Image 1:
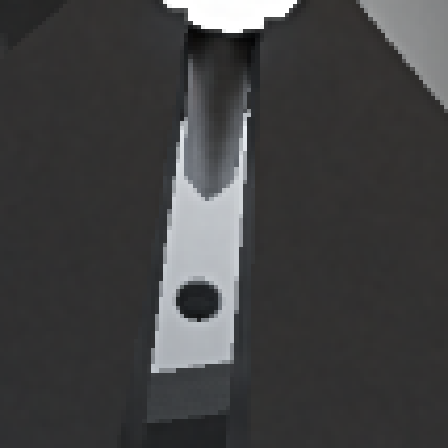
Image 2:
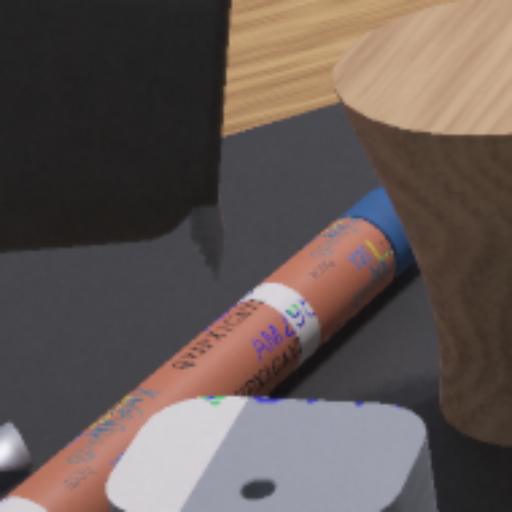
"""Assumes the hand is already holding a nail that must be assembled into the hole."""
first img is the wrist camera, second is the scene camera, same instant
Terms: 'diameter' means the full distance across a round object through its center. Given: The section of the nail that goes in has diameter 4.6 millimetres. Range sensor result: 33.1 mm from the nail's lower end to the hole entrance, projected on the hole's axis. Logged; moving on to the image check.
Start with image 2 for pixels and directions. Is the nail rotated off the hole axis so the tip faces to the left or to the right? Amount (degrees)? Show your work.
Tip at (216, 279)
10 mm back along its center line: (203, 211)
If it were straight, that would be at (203, 210)
The difference has a component of 0.0 px to the left
At about 7.87 px/mm, that's 0.0 / 7.87 = 0.0 mm
Its back end leans asin(0.0 / 10) = 0° that way
=> 0 degrees
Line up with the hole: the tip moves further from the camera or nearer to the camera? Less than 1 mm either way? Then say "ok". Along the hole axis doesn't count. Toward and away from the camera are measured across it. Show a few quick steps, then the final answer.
Image 2: tip at (216, 279), hole at (257, 488)
Image 1: tip at (207, 197), hole at (198, 300)
Let g be the gap along the axis, d the offset away from image 2's camera, and s the offset to the right in image 2
s ≈ 0.0 mm
In image 2 it looks 27.8 mm out along the axis: 0.84 g + 0.54 d = 27.8
In image 1 it looks 0.0 mm across the axis (right is positive): -0.63 d + 0.78 s = 0.0
Solving: g = 33.1 mm, d = 0.0 mm
=> ok
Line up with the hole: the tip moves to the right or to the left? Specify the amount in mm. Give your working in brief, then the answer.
Tip at (216, 279), hole at (257, 488)
Gap along the axis ≈ 33.1 mm
Pushed straight in, it lands at (257, 488)
Its miss has a component of 0.0 px to the left
Scale that way ≈ 7.21 px/mm
Offset = 0.0 / 7.21 = 0.0 mm
=> 0.0 mm
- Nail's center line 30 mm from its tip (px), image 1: (222, 43)
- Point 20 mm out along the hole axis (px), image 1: (203, 243)
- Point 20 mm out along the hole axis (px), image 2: (233, 365)
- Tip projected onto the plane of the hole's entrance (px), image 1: (198, 300)
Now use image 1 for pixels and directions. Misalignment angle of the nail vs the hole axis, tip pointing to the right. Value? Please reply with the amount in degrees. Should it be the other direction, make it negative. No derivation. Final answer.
0
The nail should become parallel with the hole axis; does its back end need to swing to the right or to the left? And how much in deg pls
0 degrees
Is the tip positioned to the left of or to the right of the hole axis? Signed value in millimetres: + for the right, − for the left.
0.0
